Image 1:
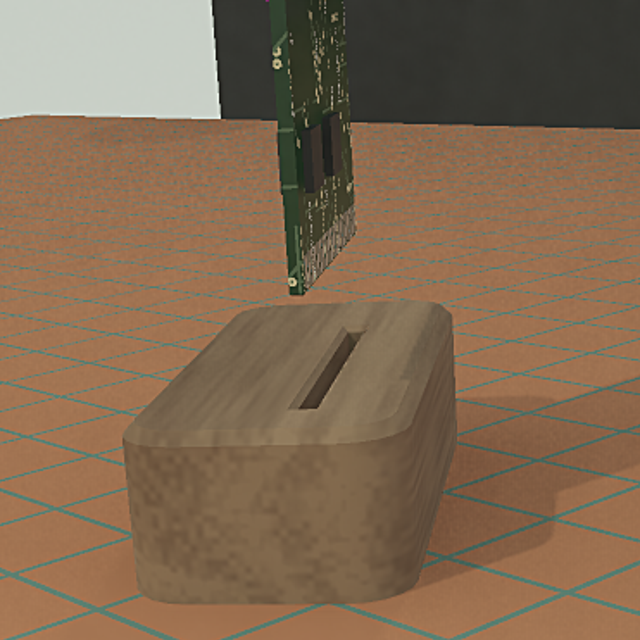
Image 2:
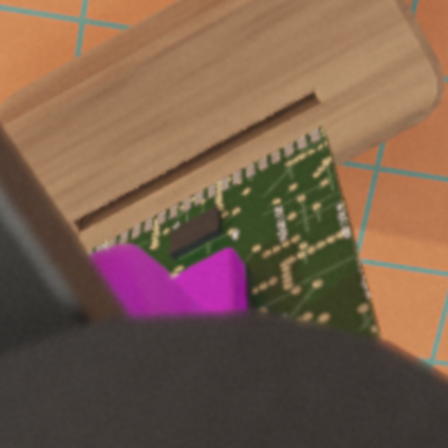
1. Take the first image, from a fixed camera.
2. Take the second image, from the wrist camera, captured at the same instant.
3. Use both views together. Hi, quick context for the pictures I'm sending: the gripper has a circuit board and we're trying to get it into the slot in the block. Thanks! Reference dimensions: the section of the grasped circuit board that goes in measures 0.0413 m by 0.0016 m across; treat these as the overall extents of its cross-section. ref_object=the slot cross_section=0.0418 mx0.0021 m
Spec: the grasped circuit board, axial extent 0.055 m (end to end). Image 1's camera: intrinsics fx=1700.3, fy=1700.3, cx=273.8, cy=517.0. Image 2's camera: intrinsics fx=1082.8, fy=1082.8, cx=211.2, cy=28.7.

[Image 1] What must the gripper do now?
It's lined up and straight, so push it straight in.
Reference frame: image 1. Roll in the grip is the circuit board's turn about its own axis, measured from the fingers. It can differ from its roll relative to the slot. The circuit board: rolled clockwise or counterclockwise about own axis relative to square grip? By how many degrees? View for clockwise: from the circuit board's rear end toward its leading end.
0.0°
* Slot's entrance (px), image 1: (332, 363)
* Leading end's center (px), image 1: (326, 262)
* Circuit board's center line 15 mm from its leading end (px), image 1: (318, 130)
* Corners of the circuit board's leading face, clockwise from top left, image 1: (343, 235), (356, 234), (304, 295), (289, 296)
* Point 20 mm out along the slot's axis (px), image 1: (321, 191)
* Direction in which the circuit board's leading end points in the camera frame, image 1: [0.07, 0.95, 0.30]
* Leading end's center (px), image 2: (193, 199)
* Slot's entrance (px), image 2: (194, 165)
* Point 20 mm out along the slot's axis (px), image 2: (192, 226)
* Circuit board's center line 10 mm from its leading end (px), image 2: (192, 233)
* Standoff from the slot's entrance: 11.9 mm
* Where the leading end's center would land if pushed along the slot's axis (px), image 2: (194, 165)
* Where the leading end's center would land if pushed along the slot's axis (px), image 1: (332, 363)
